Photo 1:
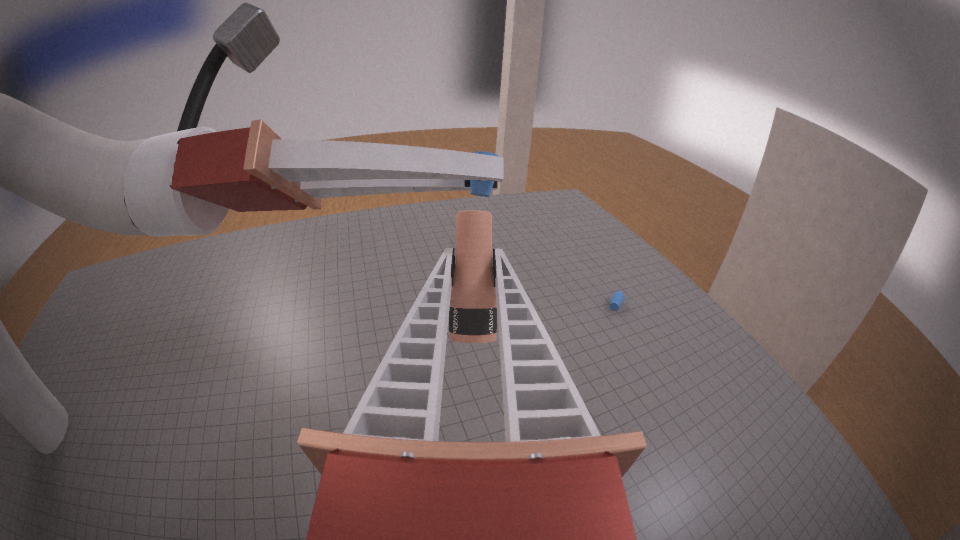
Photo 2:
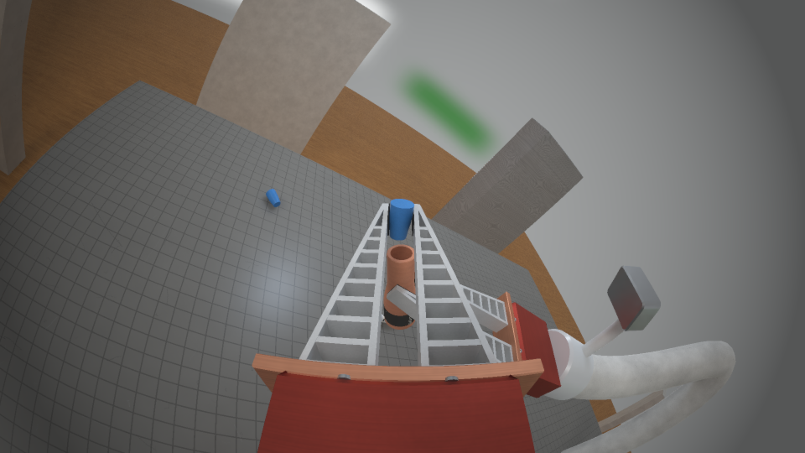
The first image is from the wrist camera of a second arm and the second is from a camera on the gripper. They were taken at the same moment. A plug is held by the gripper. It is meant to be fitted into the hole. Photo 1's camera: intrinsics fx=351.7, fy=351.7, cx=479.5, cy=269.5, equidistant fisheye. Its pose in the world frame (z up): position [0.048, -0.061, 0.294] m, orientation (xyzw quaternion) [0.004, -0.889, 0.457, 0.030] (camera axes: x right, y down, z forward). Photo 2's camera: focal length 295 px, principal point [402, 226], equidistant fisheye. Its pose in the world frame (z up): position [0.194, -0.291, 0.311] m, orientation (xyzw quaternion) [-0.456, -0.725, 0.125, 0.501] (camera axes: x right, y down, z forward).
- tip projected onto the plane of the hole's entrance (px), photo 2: [397, 249]
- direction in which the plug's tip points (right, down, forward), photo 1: [-0.14, 0.99, 0.08]
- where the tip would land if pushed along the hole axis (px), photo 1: [479, 214]
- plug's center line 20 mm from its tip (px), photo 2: [401, 207]
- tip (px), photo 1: [480, 194]
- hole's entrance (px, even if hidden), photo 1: [474, 213]
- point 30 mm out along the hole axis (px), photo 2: [402, 213]
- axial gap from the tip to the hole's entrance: 11.0 mm
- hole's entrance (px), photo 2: [401, 252]
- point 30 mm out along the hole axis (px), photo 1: [475, 160]
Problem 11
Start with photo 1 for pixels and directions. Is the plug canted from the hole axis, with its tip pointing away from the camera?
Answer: yes
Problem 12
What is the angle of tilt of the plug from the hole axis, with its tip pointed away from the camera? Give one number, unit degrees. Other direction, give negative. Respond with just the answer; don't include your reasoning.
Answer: 6
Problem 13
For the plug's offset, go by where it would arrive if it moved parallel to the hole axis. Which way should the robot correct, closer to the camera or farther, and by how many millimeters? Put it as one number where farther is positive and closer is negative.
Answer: -2.8 mm
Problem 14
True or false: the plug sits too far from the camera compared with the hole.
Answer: True
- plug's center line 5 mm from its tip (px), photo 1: [481, 186]
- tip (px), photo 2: [397, 236]
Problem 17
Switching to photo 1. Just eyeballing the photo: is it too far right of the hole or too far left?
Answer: It's too far right.
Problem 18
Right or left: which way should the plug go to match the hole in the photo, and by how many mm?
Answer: Left, 3.0 mm
